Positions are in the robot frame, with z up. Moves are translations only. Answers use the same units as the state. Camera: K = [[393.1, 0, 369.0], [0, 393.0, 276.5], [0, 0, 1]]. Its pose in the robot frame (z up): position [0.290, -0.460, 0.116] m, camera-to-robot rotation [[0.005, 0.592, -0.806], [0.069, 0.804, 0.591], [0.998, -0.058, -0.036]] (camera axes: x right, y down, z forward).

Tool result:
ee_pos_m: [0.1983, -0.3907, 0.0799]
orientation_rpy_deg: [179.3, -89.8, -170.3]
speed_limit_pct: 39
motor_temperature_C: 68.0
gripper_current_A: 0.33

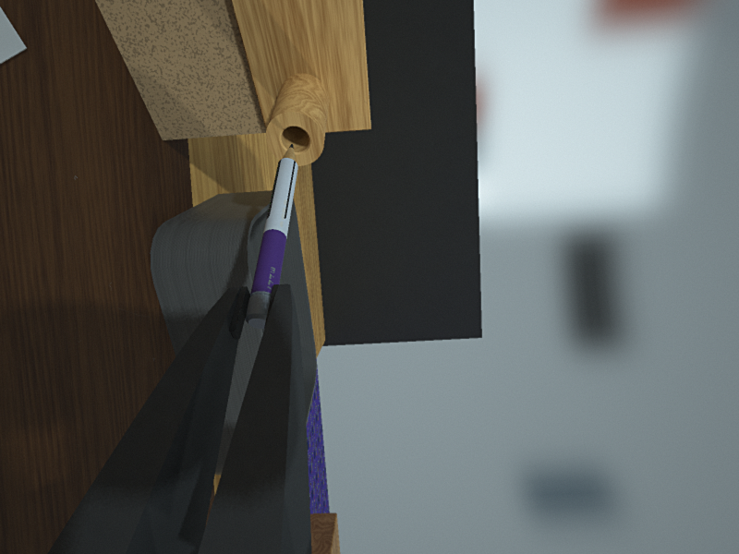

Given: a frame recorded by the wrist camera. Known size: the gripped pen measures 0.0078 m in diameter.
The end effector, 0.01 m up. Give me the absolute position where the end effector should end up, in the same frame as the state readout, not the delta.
[0.1983, -0.3907, 0.0899]
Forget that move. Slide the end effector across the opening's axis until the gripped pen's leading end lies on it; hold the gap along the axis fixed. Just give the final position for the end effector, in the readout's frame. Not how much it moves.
[0.1983, -0.3906, 0.0808]
